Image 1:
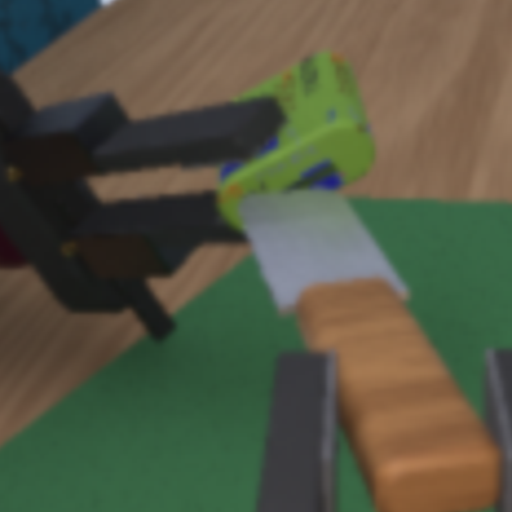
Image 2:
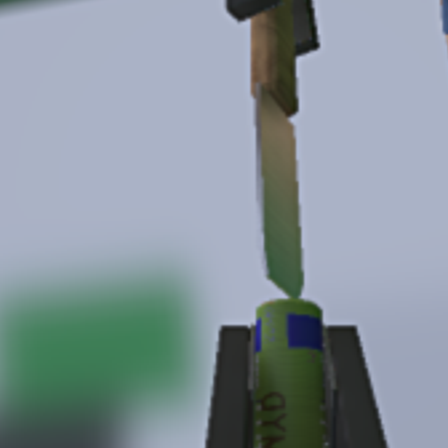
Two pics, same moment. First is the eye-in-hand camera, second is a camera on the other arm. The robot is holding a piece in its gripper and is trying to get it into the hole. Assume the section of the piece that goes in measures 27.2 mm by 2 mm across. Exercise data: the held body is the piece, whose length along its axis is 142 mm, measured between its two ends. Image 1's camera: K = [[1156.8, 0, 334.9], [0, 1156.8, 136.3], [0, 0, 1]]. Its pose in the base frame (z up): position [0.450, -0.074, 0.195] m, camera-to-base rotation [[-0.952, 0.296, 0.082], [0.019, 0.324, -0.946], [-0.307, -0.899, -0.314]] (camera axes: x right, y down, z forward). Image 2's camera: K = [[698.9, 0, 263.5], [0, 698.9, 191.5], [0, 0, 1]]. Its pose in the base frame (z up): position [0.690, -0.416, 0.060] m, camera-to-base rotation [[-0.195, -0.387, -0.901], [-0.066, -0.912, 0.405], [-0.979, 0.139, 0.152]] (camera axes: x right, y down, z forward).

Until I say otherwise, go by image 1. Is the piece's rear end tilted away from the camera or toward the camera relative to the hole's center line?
toward

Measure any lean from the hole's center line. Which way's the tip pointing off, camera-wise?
Away from the camera.

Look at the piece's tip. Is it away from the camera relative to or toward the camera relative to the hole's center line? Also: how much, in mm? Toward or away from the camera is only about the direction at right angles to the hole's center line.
toward, 3.2 mm

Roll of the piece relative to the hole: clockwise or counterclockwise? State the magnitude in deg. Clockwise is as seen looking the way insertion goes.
clockwise, 27.9 deg
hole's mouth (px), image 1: (290, 191)
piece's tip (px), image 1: (285, 193)
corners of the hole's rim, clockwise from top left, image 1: (242, 211), (333, 161), (338, 170), (248, 219)
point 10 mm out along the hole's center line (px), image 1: (292, 206)
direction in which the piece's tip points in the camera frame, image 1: [-0.21, -0.27, 0.94]
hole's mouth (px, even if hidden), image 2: (295, 317)
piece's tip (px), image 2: (282, 290)
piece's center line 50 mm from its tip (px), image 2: (277, 156)
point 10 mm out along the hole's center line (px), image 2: (294, 284)
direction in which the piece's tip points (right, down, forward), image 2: [0.02, 0.82, -0.57]
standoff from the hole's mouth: 8.2 mm
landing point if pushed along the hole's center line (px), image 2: (283, 317)
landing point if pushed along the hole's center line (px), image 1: (284, 180)
